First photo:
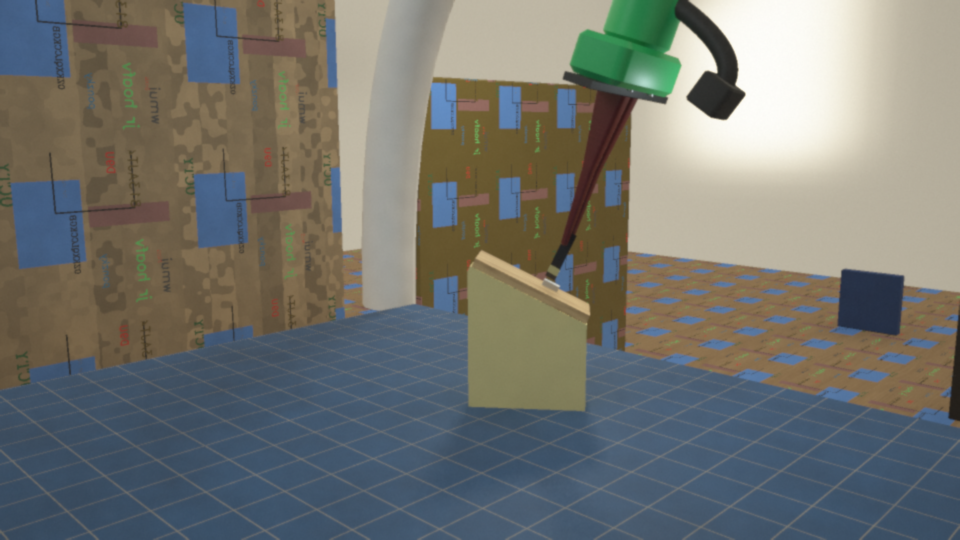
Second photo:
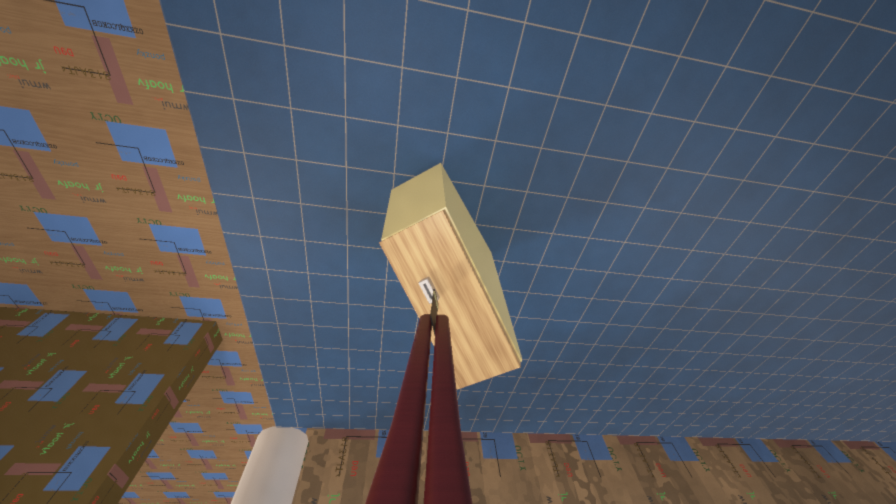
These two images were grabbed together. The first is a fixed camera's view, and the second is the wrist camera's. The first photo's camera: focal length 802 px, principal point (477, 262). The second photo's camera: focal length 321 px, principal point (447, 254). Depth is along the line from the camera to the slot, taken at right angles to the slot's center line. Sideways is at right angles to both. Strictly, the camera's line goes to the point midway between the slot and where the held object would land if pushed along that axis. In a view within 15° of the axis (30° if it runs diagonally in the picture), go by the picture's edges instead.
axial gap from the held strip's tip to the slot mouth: 3.1 mm
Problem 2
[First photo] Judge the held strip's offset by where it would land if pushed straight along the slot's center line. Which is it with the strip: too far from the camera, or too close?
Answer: Too close to the camera, 3.9 mm.
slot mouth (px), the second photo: (428, 291)
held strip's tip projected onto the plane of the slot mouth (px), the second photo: (437, 294)
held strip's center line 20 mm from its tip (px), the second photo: (434, 309)
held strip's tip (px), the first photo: (549, 277)
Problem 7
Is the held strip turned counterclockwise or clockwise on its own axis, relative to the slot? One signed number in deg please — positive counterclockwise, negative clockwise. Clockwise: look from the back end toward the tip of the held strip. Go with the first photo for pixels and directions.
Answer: -14
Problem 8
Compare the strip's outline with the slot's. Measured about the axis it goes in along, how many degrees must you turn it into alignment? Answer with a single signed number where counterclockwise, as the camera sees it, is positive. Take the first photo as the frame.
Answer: +14 degrees
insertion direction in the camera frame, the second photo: [0.15, -0.21, 0.96]
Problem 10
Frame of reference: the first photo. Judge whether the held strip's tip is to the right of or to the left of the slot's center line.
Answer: left
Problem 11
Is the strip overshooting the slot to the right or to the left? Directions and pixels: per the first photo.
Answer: left
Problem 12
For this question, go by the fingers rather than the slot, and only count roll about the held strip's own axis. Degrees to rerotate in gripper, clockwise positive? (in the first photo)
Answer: +14°
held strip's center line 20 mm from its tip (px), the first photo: (560, 256)
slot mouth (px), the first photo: (552, 282)
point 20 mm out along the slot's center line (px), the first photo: (563, 260)
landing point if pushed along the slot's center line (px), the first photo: (548, 281)
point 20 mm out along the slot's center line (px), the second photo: (419, 305)
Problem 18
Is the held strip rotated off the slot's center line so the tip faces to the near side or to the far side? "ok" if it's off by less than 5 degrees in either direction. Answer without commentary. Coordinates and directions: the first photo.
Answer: far side
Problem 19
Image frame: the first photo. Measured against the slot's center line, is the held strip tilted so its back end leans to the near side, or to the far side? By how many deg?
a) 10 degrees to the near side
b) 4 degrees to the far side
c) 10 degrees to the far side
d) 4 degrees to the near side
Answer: a
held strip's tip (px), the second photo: (435, 296)
